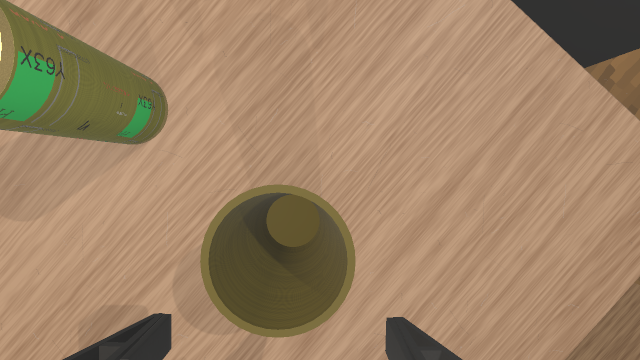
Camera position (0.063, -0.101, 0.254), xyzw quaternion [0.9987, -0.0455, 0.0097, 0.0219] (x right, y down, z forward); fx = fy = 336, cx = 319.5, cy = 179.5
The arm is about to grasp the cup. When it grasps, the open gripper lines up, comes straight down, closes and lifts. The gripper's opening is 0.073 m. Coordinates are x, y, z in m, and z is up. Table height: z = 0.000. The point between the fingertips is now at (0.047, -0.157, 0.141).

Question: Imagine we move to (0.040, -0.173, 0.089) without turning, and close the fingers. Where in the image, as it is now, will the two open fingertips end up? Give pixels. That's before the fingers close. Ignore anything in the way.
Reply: (205, 310) and (351, 312)

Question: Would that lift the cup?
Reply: No

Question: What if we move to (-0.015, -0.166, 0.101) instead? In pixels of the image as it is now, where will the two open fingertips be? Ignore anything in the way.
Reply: (75, 318) and (235, 321)

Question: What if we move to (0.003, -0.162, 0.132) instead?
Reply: (65, 342) and (265, 345)
